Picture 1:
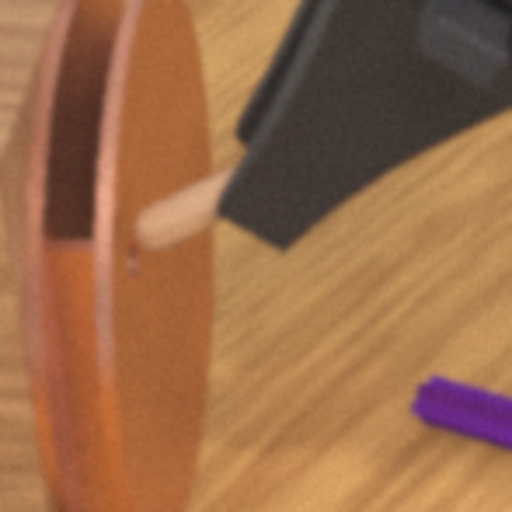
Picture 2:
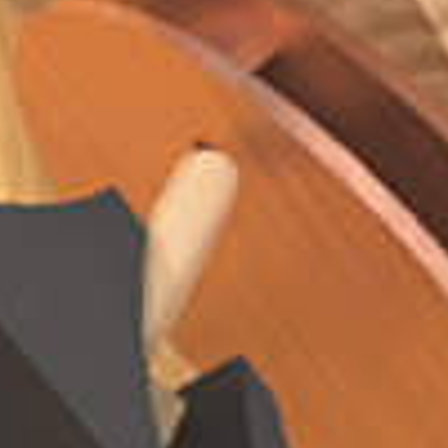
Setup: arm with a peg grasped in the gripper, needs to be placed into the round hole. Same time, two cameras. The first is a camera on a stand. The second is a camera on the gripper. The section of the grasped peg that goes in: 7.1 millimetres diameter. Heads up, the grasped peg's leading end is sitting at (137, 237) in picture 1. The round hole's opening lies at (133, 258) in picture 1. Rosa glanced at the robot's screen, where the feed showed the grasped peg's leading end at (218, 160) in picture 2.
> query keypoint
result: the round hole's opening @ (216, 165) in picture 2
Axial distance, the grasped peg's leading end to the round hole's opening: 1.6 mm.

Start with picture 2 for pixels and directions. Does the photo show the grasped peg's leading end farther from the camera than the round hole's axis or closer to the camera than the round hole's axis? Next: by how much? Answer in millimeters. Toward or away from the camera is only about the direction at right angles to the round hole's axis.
Closer, 5.6 mm

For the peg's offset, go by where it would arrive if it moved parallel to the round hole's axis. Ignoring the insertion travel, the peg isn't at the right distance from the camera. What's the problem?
It's too close to the camera.

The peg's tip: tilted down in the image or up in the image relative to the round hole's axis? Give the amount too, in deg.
Up, 16 degrees

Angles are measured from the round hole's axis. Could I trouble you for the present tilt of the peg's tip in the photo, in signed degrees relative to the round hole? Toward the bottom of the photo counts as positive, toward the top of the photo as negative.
-16°

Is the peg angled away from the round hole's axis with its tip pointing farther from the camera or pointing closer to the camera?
Farther

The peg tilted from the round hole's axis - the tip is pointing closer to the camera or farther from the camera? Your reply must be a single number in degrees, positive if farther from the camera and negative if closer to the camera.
21
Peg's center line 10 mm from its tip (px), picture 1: (192, 211)
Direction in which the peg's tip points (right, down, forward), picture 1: [-0.87, 0.40, 0.30]
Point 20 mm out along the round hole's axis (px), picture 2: (86, 279)
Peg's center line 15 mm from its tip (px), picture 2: (165, 260)
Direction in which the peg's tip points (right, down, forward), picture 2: [0.33, -0.69, 0.65]
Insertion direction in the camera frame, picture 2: [0.68, -0.62, 0.38]
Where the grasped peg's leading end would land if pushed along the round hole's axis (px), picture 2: (228, 151)
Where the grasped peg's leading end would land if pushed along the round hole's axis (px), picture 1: (127, 237)

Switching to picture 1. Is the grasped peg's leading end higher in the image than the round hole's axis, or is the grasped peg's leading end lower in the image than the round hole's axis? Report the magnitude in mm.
Higher, 3.3 mm

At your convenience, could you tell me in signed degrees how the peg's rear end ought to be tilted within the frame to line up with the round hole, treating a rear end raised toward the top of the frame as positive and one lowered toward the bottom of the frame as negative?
-25°

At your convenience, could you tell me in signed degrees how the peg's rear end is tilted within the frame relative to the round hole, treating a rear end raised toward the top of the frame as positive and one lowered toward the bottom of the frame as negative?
+25°
